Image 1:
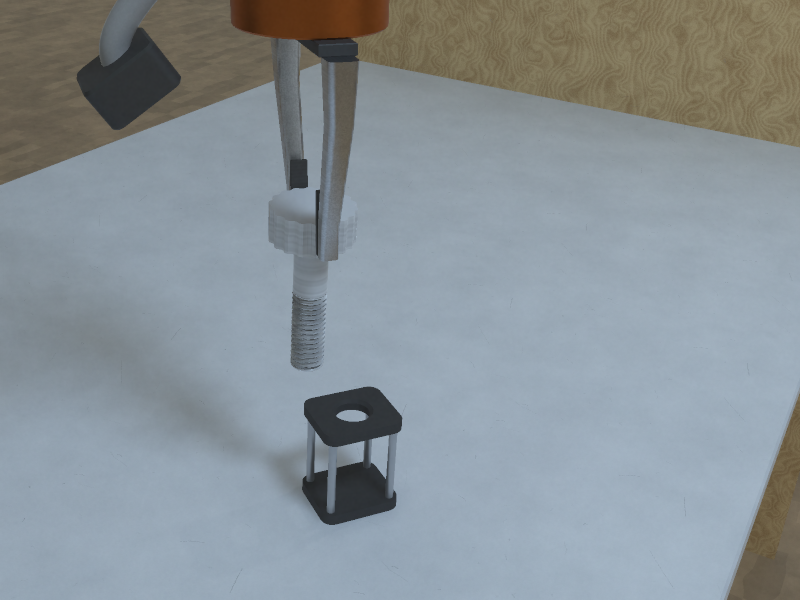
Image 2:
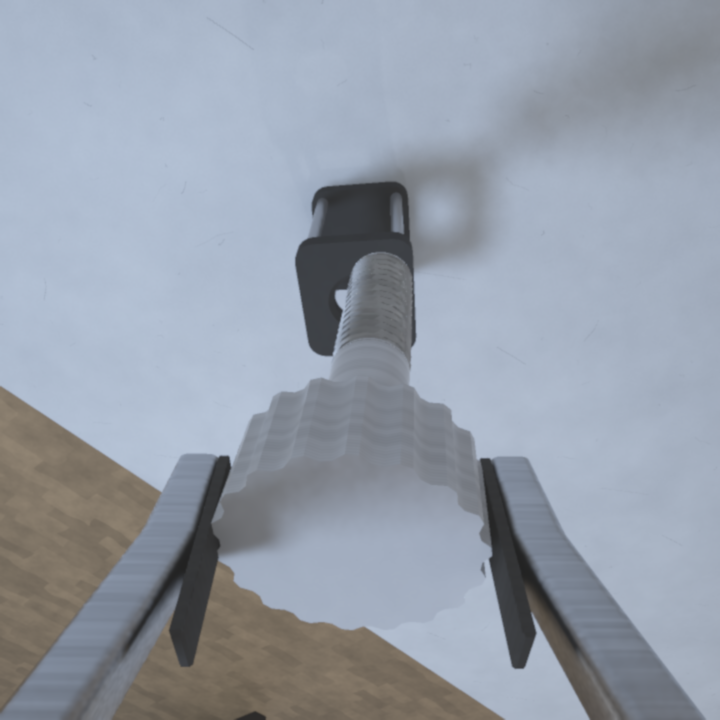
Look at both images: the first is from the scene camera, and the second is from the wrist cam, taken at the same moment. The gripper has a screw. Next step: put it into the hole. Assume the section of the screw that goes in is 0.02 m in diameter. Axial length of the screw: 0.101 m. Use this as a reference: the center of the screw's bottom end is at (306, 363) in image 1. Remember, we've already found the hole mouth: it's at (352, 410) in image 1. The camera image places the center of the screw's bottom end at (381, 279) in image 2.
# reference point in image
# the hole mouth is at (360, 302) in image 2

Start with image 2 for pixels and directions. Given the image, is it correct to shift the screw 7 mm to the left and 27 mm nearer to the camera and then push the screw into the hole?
Not yet. That move goes the wrong way. Tilt the screw's tail end 2.6° to the right, pivoting on its tip. Move the screw 7 mm to the left and 27 mm further from the camera. Then push it straight in.
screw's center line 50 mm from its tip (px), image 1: (310, 288)
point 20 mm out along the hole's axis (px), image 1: (354, 381)
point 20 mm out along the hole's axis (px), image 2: (358, 330)
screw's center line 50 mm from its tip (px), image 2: (370, 375)
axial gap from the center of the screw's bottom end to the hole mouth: 33 mm
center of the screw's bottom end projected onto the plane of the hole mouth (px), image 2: (382, 237)
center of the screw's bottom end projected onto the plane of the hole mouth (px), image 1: (305, 409)

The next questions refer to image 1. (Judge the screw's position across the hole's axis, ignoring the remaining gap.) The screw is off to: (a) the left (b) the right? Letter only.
a
